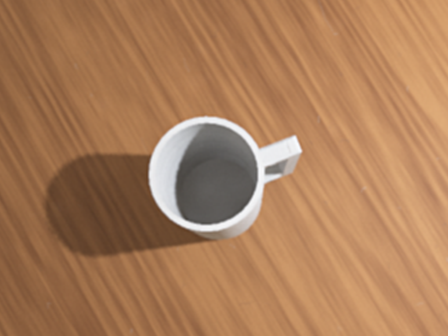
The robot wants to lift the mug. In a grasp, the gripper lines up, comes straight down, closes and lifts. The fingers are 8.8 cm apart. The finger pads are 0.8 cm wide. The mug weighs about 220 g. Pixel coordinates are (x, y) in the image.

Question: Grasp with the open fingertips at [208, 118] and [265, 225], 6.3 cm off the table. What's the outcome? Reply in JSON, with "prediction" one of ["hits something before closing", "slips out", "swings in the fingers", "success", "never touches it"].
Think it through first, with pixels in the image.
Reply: Way in: clear.
The fingers overlap it by 3.6 cm from their tips.
Width at the pads: 6.4 cm
Once gripped, the pads press on it about 30° from head-on.
Weight: about 220 g
Center of mass: [222, 186], 1.4 cm horizontally from the middle of where it's gripped
The pads can hold that.
Answer: {"prediction": "success"}
